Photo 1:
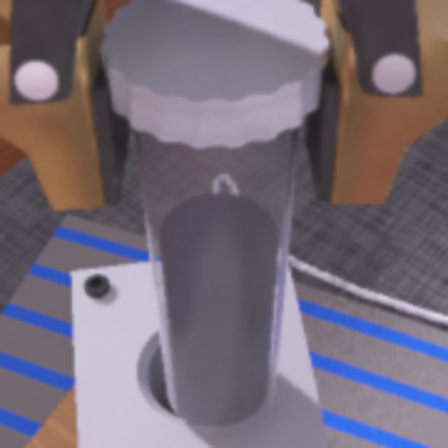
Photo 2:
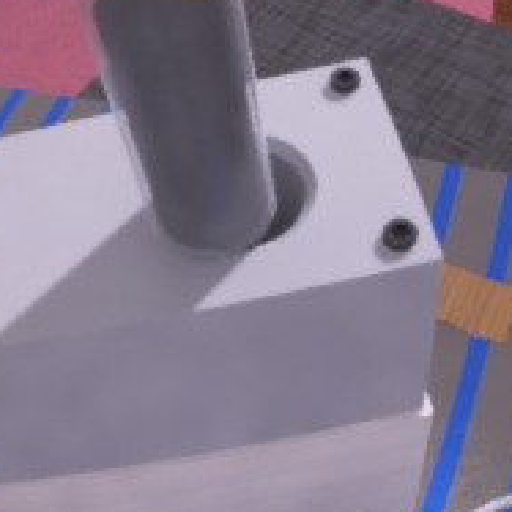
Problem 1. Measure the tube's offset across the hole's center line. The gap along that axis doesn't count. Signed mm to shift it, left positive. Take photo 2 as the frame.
-5.3 mm
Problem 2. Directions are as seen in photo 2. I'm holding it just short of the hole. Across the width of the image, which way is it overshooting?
To the left.
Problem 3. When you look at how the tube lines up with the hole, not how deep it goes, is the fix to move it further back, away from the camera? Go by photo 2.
Yes
